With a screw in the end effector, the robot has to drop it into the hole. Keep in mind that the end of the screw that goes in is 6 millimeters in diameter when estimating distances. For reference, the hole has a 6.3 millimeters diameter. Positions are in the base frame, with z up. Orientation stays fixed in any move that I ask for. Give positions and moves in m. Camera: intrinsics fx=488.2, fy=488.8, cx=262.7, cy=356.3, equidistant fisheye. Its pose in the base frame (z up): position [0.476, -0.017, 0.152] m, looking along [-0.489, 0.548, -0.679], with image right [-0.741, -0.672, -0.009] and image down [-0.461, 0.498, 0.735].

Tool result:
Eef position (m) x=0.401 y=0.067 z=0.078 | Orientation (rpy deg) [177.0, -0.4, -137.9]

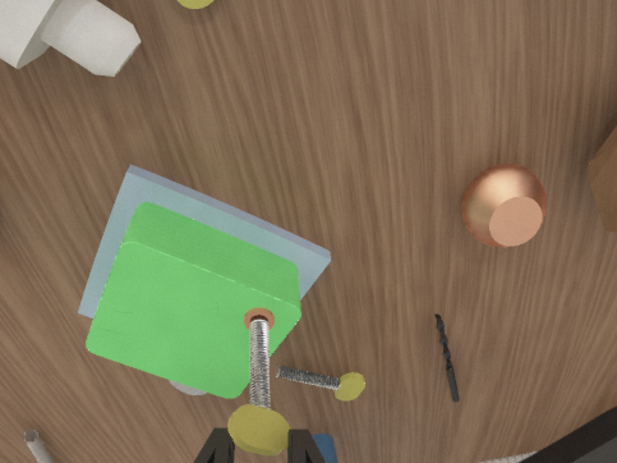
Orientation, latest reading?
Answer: [177.0, -0.4, -137.9]
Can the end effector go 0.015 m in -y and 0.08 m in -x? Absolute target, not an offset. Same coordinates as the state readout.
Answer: x=0.321 y=0.052 z=0.078
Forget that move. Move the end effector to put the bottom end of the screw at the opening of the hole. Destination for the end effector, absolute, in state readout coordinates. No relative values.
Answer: x=0.397 y=0.072 z=0.070
